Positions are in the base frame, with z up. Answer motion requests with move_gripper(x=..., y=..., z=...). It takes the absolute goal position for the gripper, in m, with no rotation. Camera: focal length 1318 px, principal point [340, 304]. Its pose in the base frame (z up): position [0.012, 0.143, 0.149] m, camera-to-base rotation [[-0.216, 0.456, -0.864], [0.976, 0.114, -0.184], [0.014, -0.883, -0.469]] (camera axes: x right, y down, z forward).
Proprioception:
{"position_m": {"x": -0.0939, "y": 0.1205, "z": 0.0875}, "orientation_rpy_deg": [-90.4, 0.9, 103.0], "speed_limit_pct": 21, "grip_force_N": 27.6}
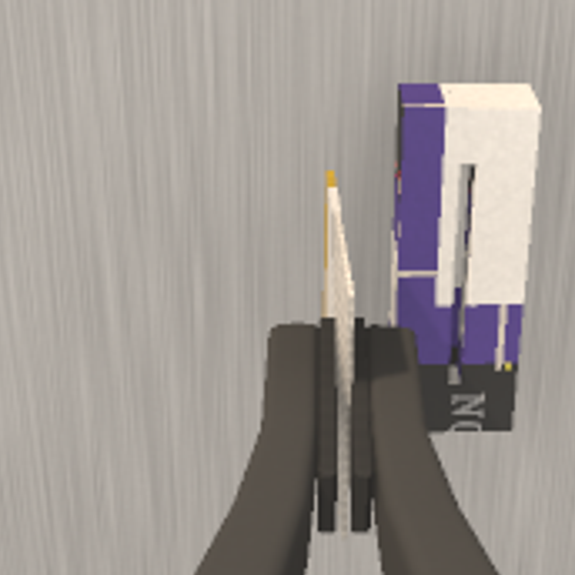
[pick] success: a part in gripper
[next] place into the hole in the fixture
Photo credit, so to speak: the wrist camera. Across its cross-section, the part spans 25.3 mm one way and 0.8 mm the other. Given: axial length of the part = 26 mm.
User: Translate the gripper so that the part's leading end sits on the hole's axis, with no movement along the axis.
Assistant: move_gripper(x=-0.0974, y=0.1341, z=0.0874)
